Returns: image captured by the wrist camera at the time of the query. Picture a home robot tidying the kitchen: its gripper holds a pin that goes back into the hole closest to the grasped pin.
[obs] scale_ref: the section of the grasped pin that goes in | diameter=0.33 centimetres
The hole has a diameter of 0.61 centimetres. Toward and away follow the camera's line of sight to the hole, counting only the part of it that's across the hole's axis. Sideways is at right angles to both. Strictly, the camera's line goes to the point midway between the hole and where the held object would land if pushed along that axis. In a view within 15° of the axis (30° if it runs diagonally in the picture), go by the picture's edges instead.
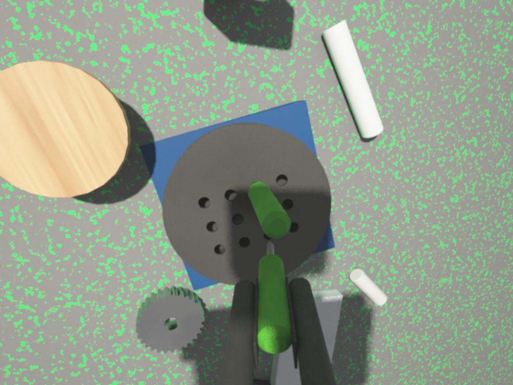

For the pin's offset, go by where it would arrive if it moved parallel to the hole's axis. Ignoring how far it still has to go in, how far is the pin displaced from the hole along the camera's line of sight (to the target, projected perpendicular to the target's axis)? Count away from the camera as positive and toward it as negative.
-3 mm

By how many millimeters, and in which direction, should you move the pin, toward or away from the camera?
3 mm away from the camera

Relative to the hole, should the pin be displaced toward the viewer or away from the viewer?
Away from the viewer

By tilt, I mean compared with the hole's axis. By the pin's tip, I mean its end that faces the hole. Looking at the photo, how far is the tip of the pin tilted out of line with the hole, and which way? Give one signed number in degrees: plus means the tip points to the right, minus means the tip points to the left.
9°

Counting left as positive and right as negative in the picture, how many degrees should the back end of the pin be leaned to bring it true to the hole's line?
-9°

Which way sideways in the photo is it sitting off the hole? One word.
left

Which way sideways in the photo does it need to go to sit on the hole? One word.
right
